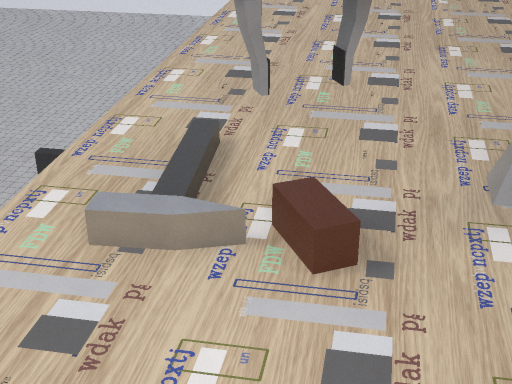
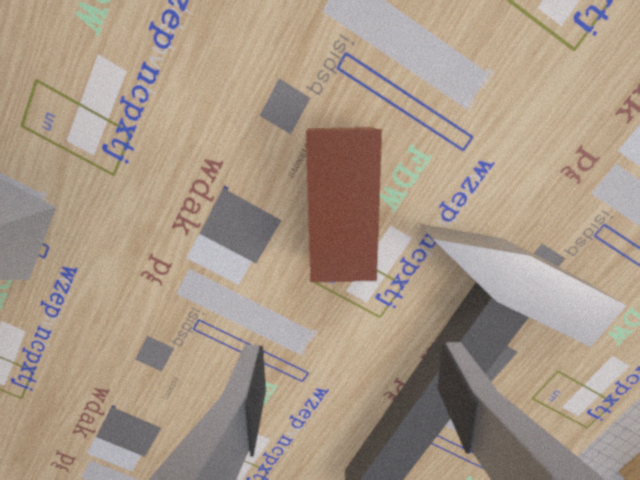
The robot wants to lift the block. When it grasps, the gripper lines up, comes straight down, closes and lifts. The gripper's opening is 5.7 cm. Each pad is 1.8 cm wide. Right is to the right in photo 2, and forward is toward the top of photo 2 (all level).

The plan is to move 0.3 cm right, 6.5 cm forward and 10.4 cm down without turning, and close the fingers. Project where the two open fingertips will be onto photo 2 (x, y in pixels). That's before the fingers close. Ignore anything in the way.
[291, 141] and [397, 140]

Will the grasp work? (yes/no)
yes

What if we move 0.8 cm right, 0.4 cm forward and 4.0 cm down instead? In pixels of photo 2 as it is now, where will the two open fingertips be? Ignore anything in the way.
[297, 300] and [430, 298]

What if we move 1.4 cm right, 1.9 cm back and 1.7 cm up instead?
[306, 457] and [496, 454]

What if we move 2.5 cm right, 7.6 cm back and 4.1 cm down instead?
[333, 442] and [448, 441]

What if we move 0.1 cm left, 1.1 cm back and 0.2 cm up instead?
[263, 397] and [435, 395]

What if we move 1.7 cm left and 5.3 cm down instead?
[243, 294] and [367, 292]

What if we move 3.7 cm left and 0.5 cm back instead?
[155, 379] and [327, 377]

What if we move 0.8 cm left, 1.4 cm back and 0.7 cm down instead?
[248, 388] and [407, 386]

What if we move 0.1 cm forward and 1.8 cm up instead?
[256, 406] and [459, 403]
